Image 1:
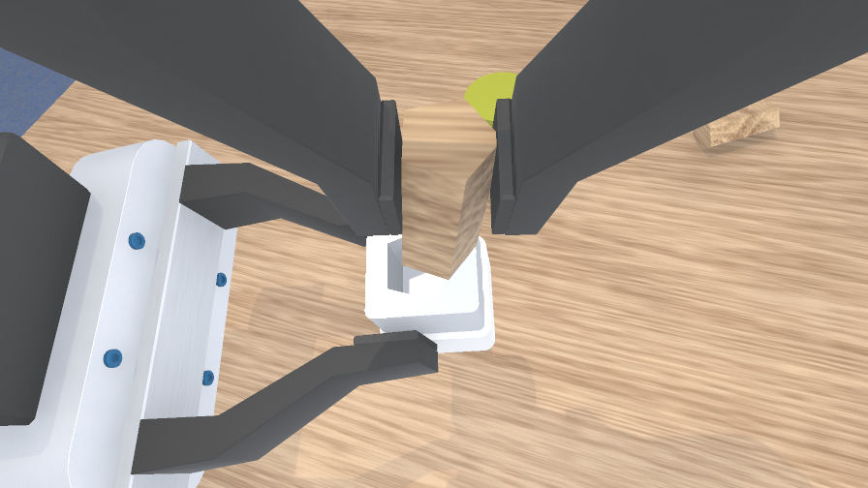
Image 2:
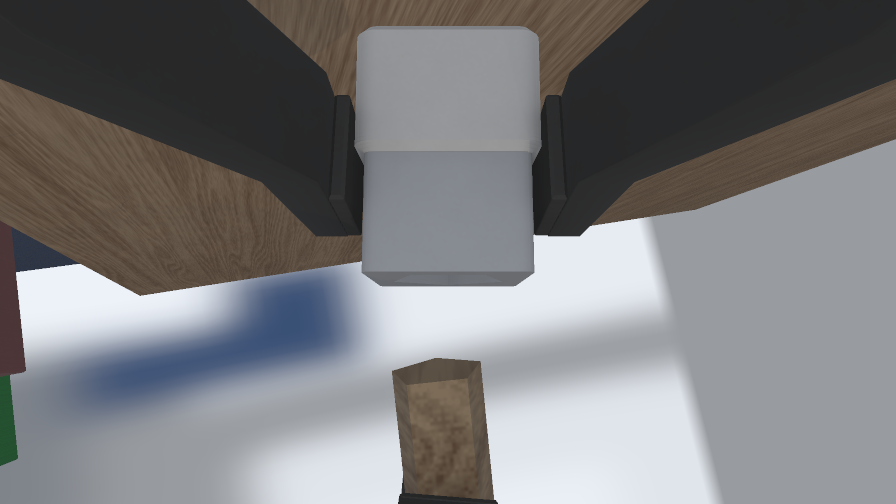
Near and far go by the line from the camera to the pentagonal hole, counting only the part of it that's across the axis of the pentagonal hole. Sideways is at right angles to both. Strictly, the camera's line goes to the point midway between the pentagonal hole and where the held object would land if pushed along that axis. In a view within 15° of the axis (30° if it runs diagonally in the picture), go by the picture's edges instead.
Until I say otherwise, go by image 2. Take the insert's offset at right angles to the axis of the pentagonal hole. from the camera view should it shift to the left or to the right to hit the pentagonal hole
to the right

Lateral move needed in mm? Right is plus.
2 mm

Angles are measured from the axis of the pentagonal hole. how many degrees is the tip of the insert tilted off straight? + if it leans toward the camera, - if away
+12°

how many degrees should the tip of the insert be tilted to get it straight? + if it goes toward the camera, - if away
-12°

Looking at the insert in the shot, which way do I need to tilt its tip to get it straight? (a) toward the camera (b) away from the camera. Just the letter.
b

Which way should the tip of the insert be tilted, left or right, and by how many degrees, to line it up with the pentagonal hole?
Right, 6 degrees

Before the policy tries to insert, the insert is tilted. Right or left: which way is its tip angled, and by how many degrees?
Left, 6 degrees

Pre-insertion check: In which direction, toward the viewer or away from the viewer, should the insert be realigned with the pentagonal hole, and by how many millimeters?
Toward the viewer, 6 mm
